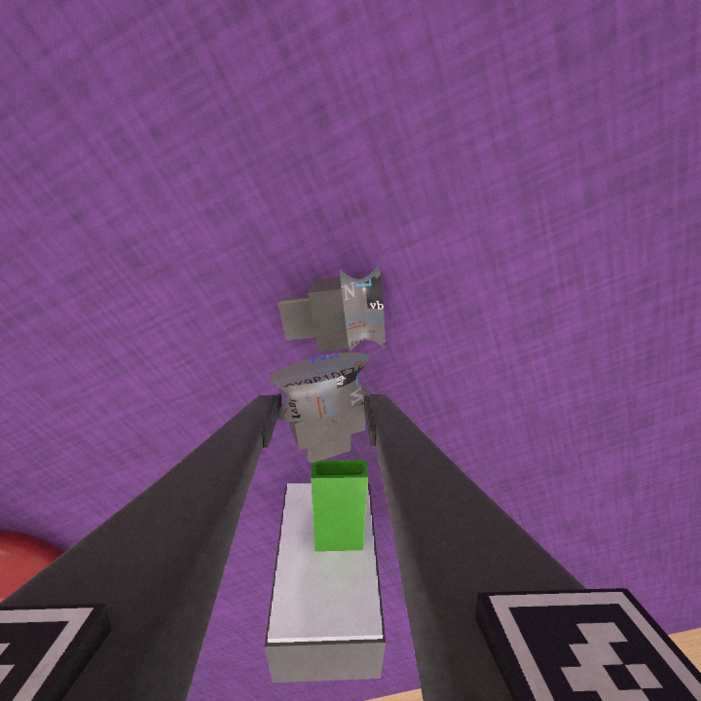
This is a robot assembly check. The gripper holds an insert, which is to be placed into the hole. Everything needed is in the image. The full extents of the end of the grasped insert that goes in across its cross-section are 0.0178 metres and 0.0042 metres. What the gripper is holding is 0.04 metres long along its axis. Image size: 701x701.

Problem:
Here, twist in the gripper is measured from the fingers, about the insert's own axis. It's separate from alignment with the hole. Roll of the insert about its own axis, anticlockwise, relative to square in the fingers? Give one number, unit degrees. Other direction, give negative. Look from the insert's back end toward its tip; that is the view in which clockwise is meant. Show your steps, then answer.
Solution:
Across its tip, its midline runs from (309, 460) to (349, 447)
Square in the fingers, that would run from (308, 454) to (351, 452)
So it's rolled about 19° anticlockwise
Final answer: 19

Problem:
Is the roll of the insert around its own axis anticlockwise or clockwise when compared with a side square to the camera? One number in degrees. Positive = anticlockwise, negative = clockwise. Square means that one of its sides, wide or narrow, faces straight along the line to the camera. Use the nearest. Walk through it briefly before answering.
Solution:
Across its tip, its midline runs from (309, 460) to (349, 447)
Square to the camera, that would run from (308, 456) to (351, 450)
So it's rolled about 15° anticlockwise
Final answer: 15

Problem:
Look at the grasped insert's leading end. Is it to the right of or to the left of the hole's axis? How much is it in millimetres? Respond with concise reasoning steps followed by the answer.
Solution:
Tip at (329, 453), hole at (339, 468)
Gap along the axis ≈ 10.7 mm
Pushed straight in, it lands at (329, 472)
Its miss has a component of 9.6 px to the left
Scale that way ≈ 2.44 px/mm
Offset = 9.6 / 2.44 = 3.9 mm
Final answer: Left, 3.9 mm

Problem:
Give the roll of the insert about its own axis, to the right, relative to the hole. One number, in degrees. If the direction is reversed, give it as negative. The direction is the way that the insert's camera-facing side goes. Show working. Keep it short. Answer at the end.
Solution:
Across its tip, its midline runs from (309, 460) to (349, 447)
Matched to the hole, that would run from (308, 454) to (351, 452)
So it's rolled about 19° to the right
Final answer: 19

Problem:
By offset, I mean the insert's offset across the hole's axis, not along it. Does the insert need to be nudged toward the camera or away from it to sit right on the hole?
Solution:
Away from it

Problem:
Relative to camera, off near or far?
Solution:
Near

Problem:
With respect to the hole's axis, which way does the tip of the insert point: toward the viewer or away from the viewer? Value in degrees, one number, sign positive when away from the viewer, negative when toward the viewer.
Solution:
-1
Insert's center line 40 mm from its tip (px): (321, 368)
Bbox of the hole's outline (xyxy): [314, 462, 364, 475]
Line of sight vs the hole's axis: 42°
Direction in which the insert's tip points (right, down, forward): [0.04, 0.86, 0.51]
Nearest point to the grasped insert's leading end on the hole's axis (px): (339, 450)
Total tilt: 4°
